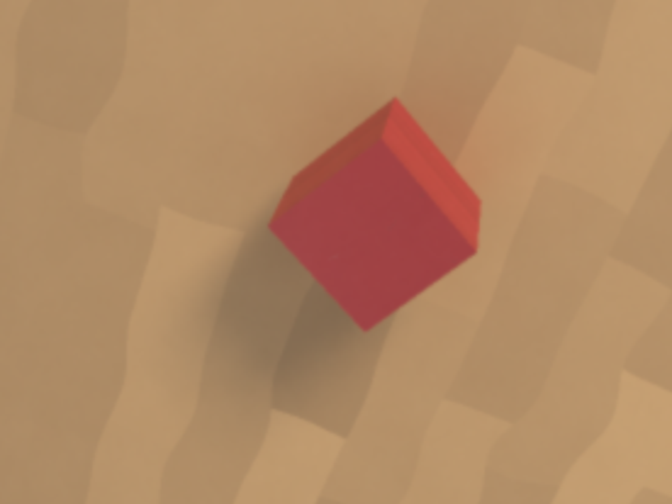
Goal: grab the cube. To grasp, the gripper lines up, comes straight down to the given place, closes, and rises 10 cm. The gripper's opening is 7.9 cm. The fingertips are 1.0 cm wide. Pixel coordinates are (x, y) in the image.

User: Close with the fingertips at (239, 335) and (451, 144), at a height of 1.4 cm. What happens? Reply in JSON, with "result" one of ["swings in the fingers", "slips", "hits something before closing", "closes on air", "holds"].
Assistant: {"result": "holds"}
